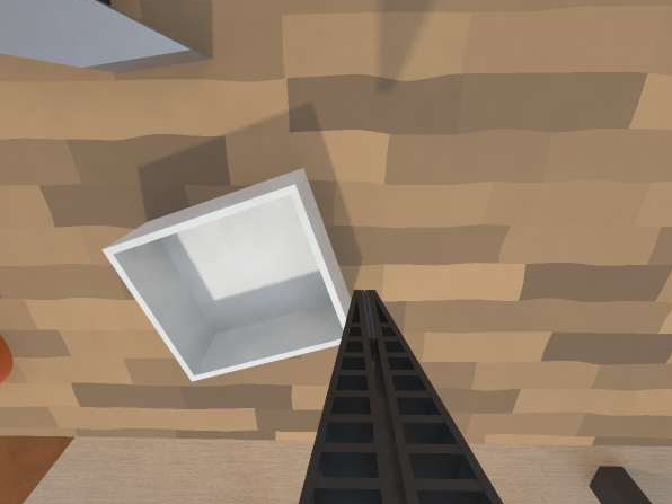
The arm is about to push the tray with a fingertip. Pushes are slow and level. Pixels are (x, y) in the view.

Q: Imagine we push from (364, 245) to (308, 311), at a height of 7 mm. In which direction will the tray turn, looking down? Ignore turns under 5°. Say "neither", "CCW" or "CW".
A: CW
